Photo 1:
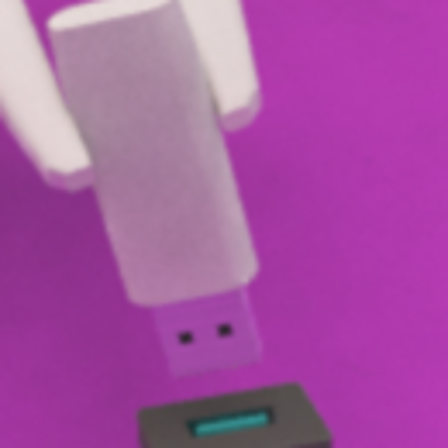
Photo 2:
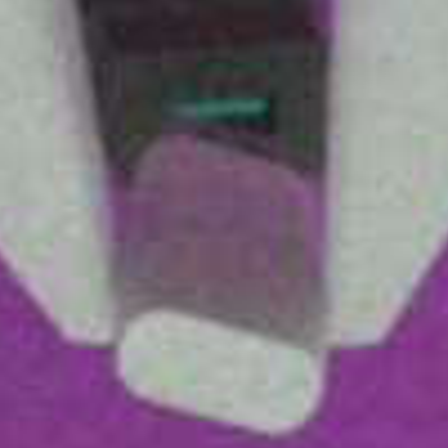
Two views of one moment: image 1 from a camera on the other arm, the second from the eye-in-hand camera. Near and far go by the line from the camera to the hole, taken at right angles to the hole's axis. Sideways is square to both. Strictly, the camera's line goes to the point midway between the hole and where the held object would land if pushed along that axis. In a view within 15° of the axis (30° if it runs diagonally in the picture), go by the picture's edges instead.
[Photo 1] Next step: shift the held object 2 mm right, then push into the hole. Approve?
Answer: Not yet. Tilt the held object's rear end 11.9° right, pivoting on its tip. Roll it 18.9° counterclockwise, as seen from its rear end. Then make that move, and slide it straight in.

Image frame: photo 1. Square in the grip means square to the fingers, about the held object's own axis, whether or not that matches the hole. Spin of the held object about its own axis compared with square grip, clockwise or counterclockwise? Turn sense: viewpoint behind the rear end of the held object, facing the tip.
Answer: clockwise
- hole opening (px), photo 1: (232, 421)
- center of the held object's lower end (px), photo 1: (217, 362)
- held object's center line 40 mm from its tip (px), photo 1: (134, 84)
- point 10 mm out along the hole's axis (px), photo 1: (229, 357)
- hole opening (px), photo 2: (223, 118)
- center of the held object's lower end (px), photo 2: (225, 145)
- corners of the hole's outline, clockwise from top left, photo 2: (167, 102), (278, 92), (278, 134), (168, 143)
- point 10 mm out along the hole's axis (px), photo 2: (241, 153)
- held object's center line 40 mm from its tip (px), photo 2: (221, 315)
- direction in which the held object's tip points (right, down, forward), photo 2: [-0.02, -0.42, 0.91]
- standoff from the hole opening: 9 mm
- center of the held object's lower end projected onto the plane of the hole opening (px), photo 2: (209, 113)
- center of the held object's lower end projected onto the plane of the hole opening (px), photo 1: (220, 420)

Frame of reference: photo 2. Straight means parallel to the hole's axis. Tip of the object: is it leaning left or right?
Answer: Right.

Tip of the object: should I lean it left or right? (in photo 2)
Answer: Left.
